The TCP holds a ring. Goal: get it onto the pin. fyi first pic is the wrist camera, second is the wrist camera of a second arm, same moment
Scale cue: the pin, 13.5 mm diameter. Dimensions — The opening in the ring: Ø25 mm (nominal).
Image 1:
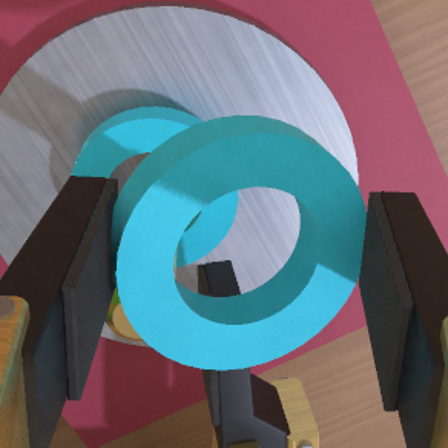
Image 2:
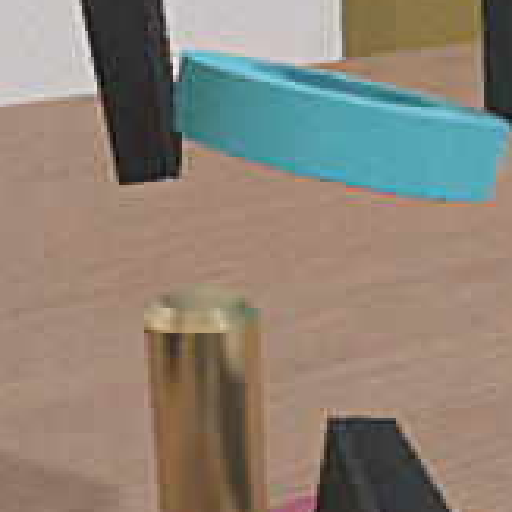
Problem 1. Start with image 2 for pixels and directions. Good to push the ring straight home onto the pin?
No. Swing the ring's tail end 15° left and 2° towards the camera, pivoting on its leading end. Shift the ring 16.2 mm left and 25.3 mm towards the camera. Then slide it straight on.
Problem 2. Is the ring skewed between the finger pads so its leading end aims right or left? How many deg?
left, 19°
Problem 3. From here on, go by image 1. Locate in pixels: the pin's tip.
(137,318)
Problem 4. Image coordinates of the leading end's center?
(232,233)
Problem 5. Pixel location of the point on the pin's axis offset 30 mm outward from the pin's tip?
(122,424)
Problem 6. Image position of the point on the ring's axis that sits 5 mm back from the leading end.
(241,246)
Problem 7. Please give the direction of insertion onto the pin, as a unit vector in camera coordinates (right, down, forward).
[-0.09, -0.42, 0.90]
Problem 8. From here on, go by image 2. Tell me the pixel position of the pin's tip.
(200,298)
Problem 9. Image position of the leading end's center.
(327,157)
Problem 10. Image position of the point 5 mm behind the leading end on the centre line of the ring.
(336,118)
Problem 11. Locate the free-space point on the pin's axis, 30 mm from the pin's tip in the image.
(183,28)
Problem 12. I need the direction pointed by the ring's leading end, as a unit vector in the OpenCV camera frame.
[-0.19, 0.92, 0.35]
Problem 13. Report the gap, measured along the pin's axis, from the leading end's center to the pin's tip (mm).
10.7 mm
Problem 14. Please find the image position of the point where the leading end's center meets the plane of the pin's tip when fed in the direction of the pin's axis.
(329,236)
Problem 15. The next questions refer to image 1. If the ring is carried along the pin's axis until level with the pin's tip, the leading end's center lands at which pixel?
(231,205)
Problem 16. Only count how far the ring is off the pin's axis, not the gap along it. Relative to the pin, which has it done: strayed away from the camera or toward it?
toward
